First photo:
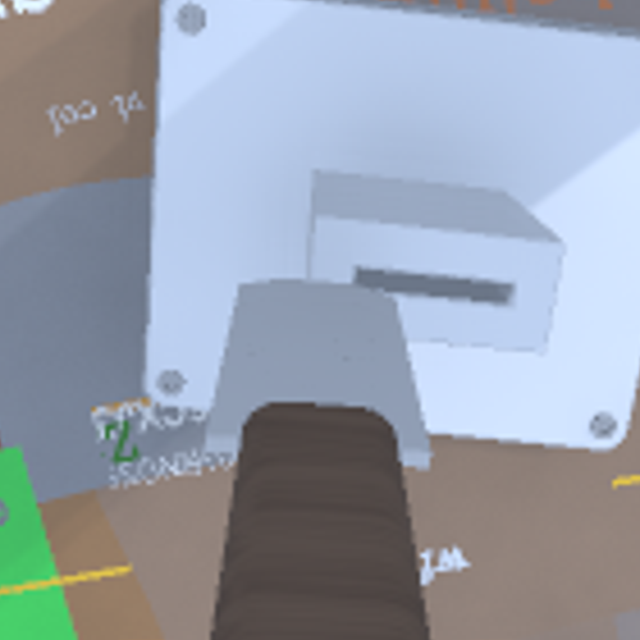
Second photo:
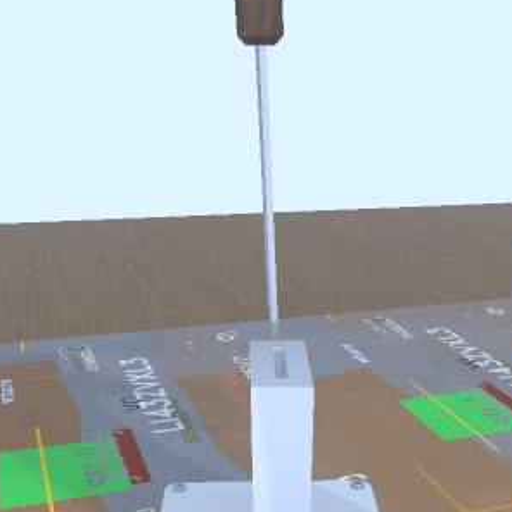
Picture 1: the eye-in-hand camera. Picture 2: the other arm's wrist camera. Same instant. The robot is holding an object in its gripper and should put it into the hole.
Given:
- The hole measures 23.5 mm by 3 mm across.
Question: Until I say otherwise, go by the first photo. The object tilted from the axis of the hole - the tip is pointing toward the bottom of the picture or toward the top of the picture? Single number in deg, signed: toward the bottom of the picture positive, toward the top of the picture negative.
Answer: -2
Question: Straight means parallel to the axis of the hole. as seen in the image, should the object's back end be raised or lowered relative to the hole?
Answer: it should be raised.
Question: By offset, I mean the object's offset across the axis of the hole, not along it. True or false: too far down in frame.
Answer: False
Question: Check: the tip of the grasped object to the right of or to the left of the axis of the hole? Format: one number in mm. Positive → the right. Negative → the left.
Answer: -17
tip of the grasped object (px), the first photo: [316, 283]
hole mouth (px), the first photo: [433, 287]
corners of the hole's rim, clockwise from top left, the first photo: [356, 268], [513, 285], [509, 305], [354, 289]
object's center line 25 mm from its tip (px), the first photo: [317, 327]
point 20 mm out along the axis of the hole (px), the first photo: [446, 314]
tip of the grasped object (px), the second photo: [273, 336]
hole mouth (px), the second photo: [279, 362]
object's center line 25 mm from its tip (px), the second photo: [269, 248]
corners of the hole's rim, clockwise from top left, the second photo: [272, 347], [283, 347], [287, 377], [275, 377]
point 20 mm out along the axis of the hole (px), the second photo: [279, 290]
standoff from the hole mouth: 2 mm
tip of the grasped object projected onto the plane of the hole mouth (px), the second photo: [273, 341]
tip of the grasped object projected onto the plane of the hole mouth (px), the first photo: [316, 282]
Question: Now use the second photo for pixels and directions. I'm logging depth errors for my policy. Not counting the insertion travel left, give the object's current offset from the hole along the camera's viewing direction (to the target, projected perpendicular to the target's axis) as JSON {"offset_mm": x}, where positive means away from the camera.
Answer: {"offset_mm": 17}
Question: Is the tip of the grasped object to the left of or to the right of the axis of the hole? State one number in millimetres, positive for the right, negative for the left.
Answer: -2
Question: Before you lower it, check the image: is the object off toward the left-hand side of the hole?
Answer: Yes
